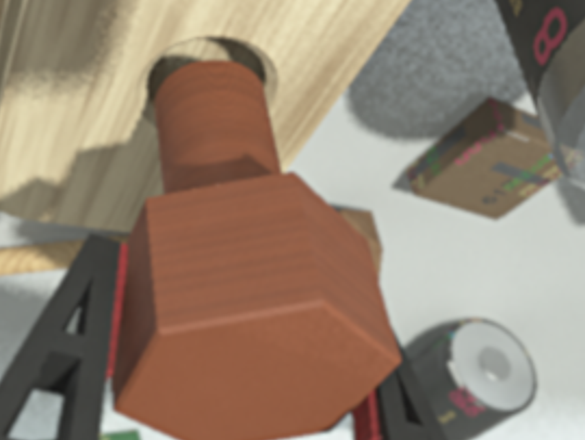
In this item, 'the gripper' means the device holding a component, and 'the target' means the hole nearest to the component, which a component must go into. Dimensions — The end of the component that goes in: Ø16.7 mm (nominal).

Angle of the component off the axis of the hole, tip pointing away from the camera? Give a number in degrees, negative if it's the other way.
8
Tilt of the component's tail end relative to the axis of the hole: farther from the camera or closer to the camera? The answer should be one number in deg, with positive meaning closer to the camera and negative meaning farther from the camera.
8
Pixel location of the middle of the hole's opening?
[207, 91]
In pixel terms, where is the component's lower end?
[209, 101]
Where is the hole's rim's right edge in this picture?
[267, 81]
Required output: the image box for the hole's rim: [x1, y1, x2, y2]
[146, 45, 267, 132]
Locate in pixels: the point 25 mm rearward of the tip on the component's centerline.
[229, 226]
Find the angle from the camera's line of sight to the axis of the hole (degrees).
48
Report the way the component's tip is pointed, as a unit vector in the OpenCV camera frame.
[-0.12, -0.83, 0.55]
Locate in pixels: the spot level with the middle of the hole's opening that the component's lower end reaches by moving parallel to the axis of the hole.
[208, 92]
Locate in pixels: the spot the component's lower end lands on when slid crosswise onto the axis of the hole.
[208, 99]
